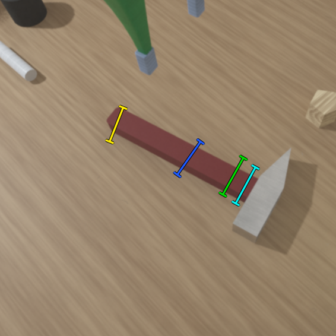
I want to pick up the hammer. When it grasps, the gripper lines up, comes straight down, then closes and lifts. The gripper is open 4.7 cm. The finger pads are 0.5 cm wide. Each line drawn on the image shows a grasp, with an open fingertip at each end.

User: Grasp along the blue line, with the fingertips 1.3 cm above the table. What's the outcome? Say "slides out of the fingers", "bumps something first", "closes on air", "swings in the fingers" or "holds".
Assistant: swings in the fingers
